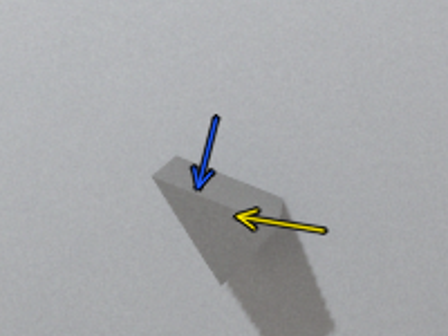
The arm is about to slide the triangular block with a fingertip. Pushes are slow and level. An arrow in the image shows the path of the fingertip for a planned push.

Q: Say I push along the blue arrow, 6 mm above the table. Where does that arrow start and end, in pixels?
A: From (216, 118) to (198, 187)

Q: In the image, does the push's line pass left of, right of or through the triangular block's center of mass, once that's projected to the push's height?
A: Left of it

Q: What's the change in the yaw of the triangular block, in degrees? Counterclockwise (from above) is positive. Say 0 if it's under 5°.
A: 32
